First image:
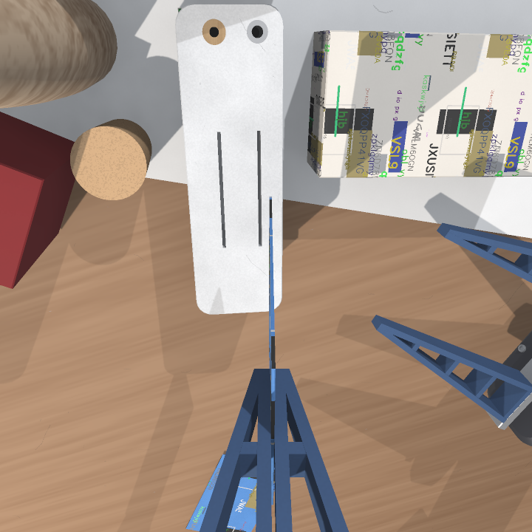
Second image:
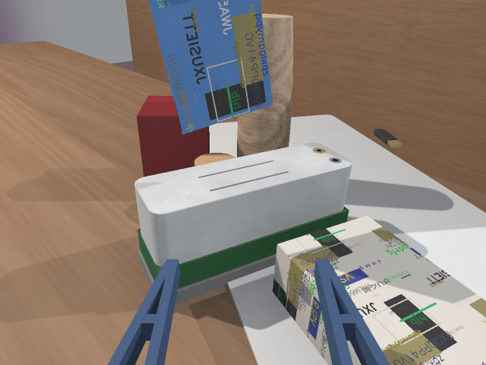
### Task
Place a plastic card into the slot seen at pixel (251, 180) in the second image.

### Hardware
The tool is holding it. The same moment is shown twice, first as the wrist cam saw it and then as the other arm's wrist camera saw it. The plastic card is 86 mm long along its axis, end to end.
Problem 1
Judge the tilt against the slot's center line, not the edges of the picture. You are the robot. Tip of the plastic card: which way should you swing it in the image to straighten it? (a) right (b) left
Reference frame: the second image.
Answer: b
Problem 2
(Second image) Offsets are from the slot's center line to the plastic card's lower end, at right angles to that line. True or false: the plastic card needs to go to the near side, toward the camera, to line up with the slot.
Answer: False
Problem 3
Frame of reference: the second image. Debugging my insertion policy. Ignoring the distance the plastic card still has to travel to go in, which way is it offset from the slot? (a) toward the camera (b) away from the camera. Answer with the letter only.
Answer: a
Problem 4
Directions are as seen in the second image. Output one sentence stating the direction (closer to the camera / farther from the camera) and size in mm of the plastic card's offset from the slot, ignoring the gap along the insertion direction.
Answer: The plastic card is 8 mm closer to the camera.
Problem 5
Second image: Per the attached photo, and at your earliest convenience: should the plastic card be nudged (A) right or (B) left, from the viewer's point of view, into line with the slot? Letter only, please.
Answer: A
